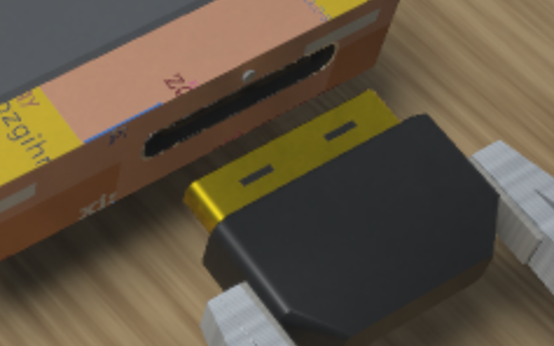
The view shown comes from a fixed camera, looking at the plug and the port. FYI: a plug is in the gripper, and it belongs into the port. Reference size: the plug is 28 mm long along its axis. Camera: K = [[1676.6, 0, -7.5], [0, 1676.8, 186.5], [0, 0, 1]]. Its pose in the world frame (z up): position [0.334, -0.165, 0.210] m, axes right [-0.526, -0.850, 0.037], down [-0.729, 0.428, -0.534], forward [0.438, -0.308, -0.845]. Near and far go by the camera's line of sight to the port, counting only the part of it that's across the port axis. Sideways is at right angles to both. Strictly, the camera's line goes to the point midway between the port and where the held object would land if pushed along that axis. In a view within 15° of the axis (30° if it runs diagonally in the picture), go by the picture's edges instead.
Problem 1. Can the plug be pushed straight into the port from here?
Yes. It's lined up and straight, so guide it straight in.
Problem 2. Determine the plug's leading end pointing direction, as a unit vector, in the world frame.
[1.00, 0.00, 0.01]
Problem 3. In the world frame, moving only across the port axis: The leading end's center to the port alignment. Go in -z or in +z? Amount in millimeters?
-z, 0.1 mm
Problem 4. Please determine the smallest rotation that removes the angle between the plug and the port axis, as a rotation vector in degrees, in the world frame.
[0, 0, 0]
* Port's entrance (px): (240, 100)
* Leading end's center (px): (279, 144)
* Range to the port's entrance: 22.3 cm
